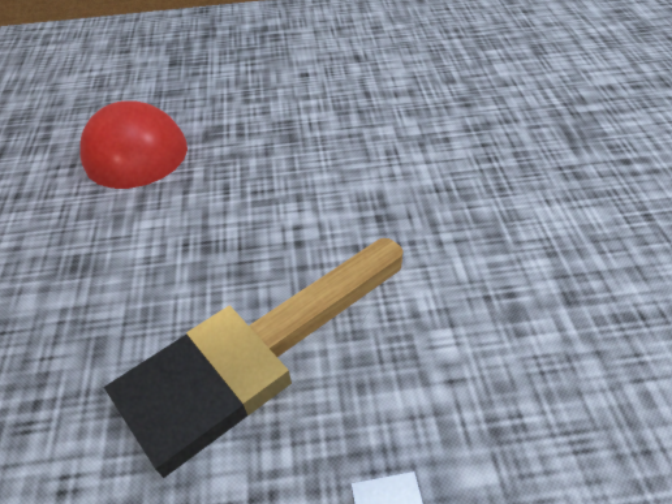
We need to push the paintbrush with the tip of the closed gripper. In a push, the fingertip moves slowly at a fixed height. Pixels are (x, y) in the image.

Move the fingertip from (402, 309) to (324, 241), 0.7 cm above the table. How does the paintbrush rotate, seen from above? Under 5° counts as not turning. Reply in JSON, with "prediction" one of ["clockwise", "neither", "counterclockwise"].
{"prediction": "counterclockwise"}
